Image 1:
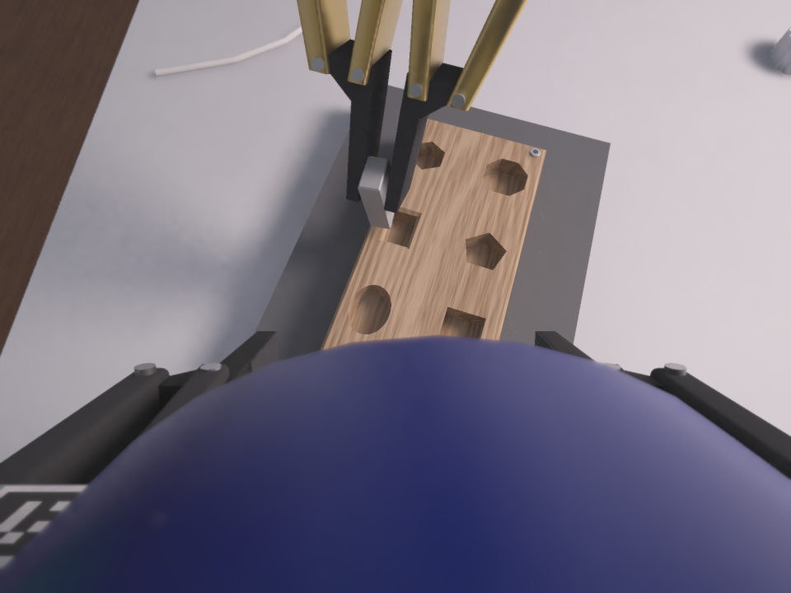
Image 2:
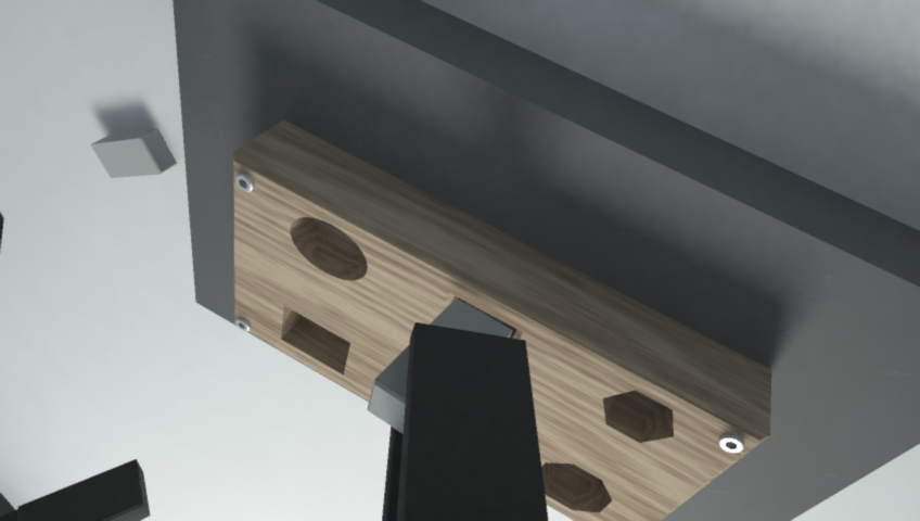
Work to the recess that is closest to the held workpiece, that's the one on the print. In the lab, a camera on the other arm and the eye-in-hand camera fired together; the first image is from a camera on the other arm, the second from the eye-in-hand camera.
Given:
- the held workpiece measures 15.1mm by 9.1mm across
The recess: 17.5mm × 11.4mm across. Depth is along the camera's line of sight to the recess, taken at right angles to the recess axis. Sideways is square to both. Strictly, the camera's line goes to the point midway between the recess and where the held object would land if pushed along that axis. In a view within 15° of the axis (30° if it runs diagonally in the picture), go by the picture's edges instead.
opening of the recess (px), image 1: (400, 226)
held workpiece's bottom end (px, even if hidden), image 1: (384, 213)
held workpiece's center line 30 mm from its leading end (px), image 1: (374, 177)
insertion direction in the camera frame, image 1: [-0.03, 0.41, 0.91]
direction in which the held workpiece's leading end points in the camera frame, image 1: [0.11, 0.33, 0.94]
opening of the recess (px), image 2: (476, 330)
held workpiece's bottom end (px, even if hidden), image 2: (479, 326)
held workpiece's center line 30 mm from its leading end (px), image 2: (410, 406)
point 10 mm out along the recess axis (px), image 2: (460, 357)
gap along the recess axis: 6 mm
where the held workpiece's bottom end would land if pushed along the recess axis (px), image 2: (488, 311)
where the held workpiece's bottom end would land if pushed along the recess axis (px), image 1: (384, 220)
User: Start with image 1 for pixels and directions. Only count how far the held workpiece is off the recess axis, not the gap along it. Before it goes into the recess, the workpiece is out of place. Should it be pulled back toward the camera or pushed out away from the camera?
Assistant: Pulled back
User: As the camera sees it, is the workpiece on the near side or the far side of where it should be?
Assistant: the far side
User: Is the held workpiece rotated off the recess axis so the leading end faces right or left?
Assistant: right
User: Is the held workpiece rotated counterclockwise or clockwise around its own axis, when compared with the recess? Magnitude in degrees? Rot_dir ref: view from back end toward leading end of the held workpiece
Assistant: counterclockwise, 4°
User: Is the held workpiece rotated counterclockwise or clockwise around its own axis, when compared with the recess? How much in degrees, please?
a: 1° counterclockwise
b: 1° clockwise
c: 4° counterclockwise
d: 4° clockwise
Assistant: c
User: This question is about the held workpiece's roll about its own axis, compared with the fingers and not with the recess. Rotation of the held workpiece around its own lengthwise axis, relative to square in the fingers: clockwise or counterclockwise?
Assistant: counterclockwise
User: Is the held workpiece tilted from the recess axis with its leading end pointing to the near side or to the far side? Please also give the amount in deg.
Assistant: far side, 5°
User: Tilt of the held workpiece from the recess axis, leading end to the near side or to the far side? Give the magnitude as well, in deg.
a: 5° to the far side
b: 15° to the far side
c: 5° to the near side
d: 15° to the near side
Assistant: a
